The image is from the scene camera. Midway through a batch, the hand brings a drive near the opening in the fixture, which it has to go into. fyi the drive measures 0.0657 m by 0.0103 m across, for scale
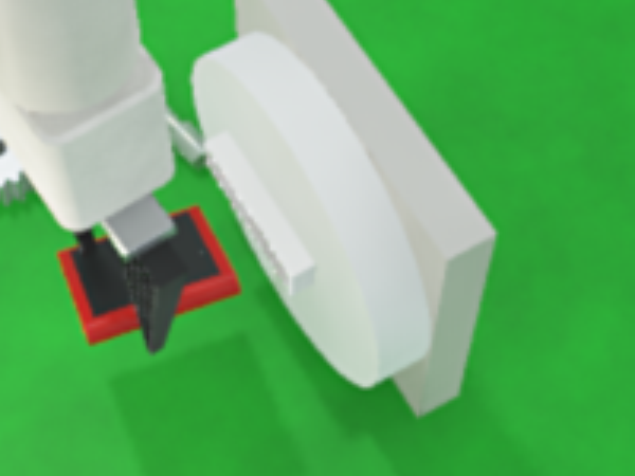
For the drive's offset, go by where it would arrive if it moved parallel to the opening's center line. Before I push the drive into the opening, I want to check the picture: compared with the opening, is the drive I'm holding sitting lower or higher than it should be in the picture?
lower

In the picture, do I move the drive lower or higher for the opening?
Move it higher in the picture.

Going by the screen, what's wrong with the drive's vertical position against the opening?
It's low

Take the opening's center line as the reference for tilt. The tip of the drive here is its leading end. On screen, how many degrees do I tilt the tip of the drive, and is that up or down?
8°, up

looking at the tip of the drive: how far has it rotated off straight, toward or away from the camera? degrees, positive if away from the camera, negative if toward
-4°

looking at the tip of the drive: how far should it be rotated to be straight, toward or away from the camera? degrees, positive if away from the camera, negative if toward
+4°
